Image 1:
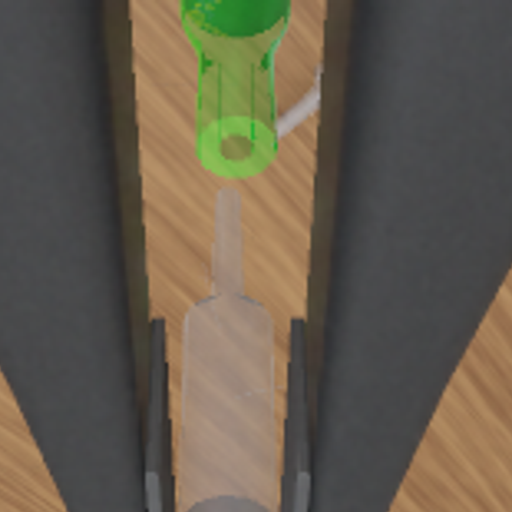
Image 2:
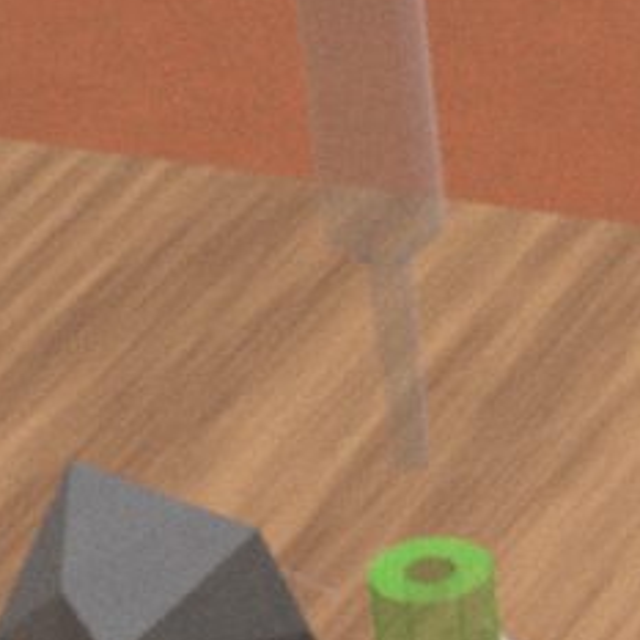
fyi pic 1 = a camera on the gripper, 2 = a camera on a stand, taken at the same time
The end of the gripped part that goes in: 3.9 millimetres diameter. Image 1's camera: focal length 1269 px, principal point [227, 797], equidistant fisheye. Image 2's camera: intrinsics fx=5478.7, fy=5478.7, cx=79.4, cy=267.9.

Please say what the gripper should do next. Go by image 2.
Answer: Shift the gripped part 0.6 mm to the right and 0.9 mm nearer to the camera. Then slide it straight in.
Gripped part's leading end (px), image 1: [228, 196]
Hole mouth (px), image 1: [236, 147]
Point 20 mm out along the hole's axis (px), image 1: [237, 249]
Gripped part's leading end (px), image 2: [411, 463]
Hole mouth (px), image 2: [430, 569]
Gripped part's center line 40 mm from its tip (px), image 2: [362, 31]
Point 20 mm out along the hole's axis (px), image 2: [408, 361]
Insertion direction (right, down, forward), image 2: [0.12, 0.88, 0.46]
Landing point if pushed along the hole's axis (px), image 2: [422, 564]
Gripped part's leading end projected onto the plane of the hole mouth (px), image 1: [228, 148]
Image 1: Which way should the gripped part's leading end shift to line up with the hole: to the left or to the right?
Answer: Right
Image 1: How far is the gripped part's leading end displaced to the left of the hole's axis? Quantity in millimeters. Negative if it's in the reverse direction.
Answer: +1.1
